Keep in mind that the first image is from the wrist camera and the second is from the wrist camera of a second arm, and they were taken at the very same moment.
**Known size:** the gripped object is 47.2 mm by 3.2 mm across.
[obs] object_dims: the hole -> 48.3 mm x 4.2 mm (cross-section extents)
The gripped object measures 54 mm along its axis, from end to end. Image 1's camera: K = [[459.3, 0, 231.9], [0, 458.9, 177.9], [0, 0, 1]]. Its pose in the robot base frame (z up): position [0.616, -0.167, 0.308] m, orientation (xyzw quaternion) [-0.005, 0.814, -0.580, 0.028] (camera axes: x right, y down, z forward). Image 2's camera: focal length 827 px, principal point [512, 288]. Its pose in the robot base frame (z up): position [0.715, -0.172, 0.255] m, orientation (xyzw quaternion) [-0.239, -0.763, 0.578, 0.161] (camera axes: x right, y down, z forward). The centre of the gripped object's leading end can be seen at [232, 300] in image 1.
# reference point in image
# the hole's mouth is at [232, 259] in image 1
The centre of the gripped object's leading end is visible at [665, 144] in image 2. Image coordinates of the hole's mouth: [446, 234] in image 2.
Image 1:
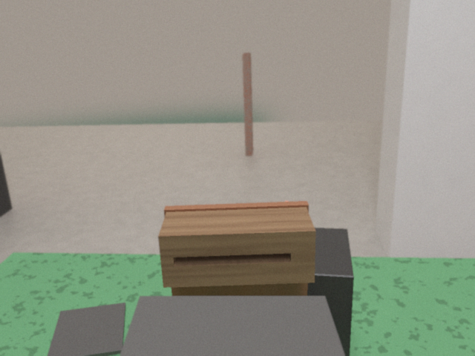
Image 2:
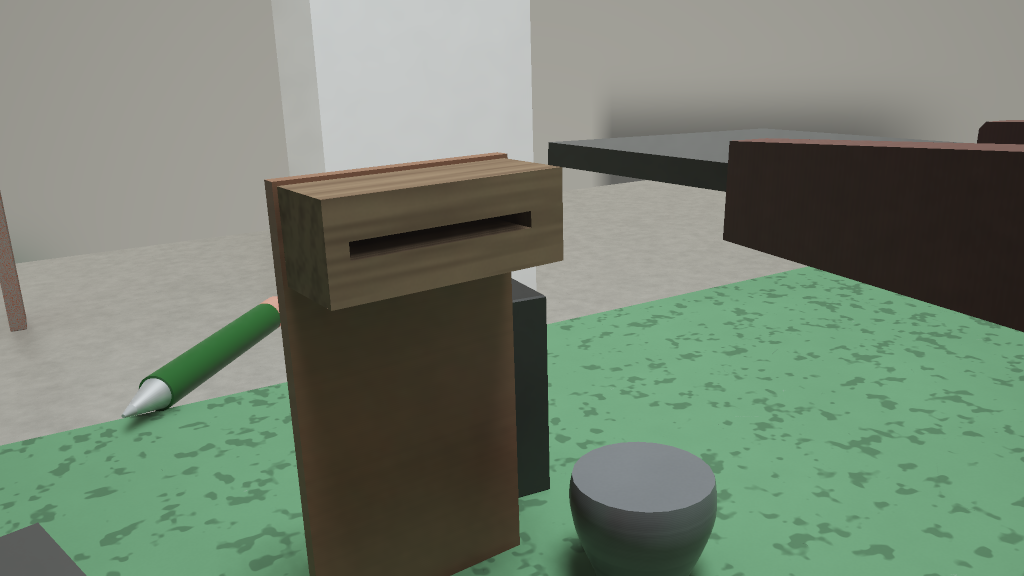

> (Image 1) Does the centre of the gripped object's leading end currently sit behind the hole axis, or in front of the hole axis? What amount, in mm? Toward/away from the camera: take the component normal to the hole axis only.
In front, 25.1 mm

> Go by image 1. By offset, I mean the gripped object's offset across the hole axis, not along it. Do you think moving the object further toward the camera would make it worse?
Yes

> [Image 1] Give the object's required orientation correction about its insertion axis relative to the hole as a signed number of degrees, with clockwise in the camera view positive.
-2°

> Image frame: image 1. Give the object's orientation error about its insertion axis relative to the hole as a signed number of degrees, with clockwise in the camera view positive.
2°
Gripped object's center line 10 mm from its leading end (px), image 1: [232, 325]
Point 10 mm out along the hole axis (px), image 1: [232, 272]
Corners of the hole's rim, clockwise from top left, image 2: [348, 241], [531, 210], [531, 227], [350, 261]
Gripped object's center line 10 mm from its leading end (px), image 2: [714, 149]
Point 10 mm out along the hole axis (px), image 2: [470, 241]
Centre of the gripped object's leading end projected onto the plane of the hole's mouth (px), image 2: [444, 122]
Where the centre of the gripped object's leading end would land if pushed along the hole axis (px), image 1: [232, 203]

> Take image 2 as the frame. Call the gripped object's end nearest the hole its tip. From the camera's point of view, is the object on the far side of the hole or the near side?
The near side

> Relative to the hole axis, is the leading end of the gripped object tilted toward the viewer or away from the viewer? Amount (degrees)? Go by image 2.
0°

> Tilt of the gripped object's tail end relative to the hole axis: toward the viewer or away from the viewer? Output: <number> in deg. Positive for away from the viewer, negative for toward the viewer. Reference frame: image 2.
0
